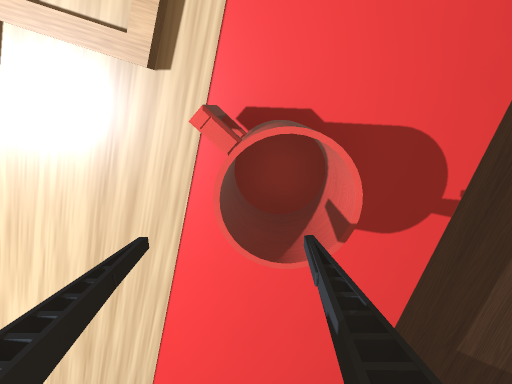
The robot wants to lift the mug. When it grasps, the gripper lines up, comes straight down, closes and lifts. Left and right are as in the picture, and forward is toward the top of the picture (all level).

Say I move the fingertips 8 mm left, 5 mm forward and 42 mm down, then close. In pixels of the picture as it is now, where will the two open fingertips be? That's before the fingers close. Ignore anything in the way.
(162, 199) and (278, 198)

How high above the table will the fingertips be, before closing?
83 mm

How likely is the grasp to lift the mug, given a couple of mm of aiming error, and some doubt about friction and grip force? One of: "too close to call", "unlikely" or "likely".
too close to call
